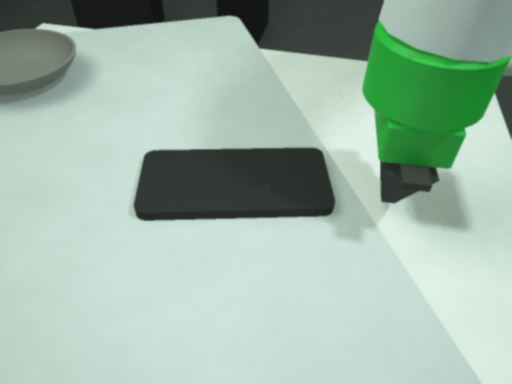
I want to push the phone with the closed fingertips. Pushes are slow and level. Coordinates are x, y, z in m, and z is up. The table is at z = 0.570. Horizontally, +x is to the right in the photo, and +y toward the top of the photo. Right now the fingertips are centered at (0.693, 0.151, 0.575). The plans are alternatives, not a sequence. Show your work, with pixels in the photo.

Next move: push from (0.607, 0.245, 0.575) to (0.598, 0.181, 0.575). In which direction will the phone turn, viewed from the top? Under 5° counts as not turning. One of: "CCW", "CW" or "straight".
Center of mass: (235, 181)
Path: (270, 123) to (261, 170)
Looking along the push, its line passes 0.019 m left of the center of mass.
Pushing on the left turns it clockwise.
Answer: CW

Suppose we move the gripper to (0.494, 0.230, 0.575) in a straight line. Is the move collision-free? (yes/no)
Path of the gripper's tip: (387, 198) to (143, 130)
Height above the table: 0.005 m to 0.005 m
After 0.039 m, a finger hits the phone at (330, 185).
Answer: no

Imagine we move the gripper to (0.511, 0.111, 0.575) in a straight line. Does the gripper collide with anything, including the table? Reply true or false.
Path of the gripper's tip: (387, 198) to (134, 236)
Height above the table: 0.005 m to 0.005 m
After 0.037 m, a finger hits the phone at (334, 202).
Answer: true
